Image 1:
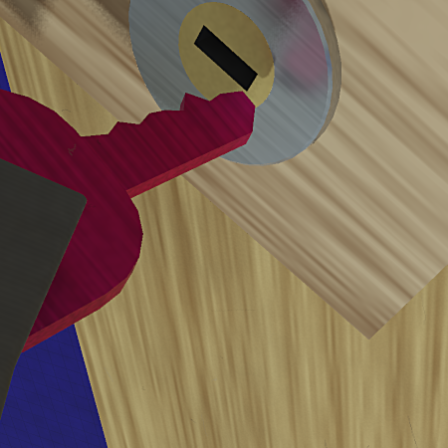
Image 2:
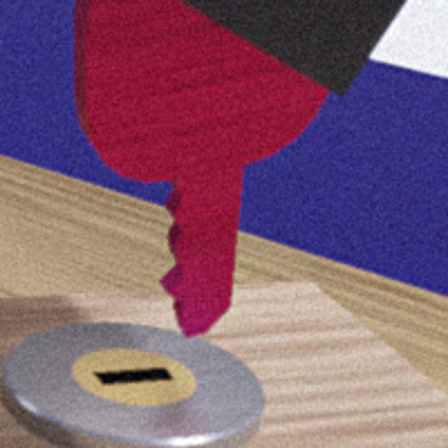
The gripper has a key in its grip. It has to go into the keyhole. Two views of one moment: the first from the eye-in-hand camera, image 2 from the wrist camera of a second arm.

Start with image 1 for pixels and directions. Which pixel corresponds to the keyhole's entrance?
(225, 58)
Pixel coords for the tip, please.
(245, 104)
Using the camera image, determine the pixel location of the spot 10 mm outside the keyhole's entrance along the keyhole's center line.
(179, 82)
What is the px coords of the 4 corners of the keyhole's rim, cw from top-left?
(204, 24), (258, 73), (247, 91), (193, 43)
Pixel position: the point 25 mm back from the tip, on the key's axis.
(68, 180)
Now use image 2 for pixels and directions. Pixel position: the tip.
(191, 329)
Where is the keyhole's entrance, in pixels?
(134, 376)
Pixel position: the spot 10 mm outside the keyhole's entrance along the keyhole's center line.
(145, 295)
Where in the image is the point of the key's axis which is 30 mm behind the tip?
(206, 87)
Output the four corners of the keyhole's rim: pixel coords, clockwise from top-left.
(92, 372), (164, 367), (176, 380), (102, 386)
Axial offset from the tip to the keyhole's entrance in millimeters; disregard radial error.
5.1 mm
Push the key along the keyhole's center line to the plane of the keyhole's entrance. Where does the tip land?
(185, 370)
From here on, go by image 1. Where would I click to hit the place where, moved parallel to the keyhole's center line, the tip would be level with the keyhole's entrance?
(267, 91)
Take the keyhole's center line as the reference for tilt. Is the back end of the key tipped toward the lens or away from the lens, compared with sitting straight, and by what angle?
Away from the lens, 14°
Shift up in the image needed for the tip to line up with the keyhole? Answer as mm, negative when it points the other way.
+6.0
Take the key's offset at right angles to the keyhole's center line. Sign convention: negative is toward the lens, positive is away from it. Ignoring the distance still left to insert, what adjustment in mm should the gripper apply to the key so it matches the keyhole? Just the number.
3.0
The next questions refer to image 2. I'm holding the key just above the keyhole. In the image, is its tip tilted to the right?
Yes
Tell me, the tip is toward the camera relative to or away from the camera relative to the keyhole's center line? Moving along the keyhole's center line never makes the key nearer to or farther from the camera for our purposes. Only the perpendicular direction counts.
away
